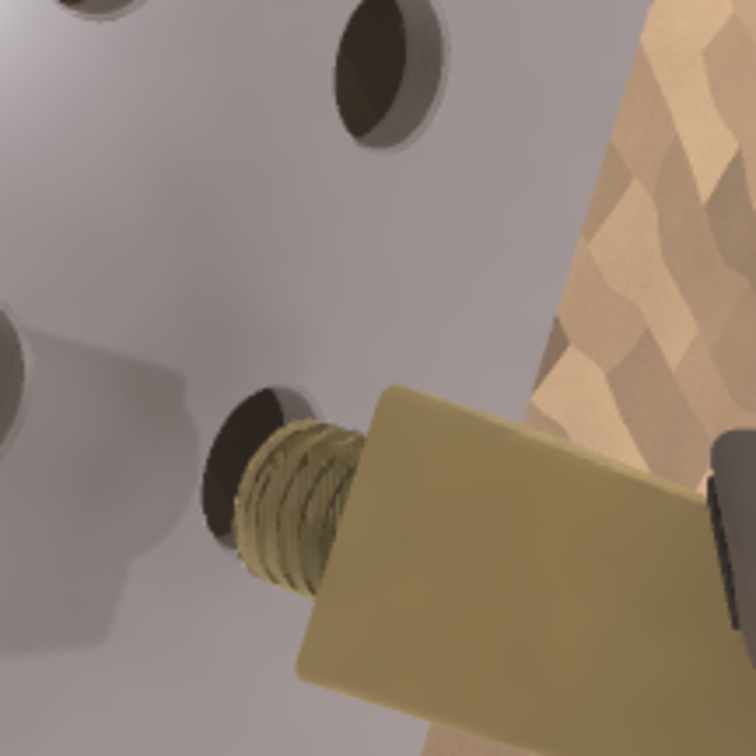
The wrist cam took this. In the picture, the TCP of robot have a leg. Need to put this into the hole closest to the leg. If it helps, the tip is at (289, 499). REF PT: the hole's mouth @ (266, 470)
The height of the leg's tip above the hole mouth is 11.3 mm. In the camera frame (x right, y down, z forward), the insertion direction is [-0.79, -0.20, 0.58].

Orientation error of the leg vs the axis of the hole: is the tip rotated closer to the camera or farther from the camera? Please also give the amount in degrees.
0°
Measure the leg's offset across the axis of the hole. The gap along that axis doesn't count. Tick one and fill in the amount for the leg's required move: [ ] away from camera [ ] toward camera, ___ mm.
Away from camera, 9.2 mm
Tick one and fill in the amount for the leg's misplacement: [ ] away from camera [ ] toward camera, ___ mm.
Toward camera, 9.2 mm
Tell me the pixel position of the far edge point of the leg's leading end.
(334, 514)
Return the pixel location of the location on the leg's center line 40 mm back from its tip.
(651, 629)
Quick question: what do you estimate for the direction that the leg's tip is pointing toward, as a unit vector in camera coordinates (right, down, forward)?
[-0.79, -0.20, 0.58]
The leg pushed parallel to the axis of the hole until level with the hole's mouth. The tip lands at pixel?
(201, 467)
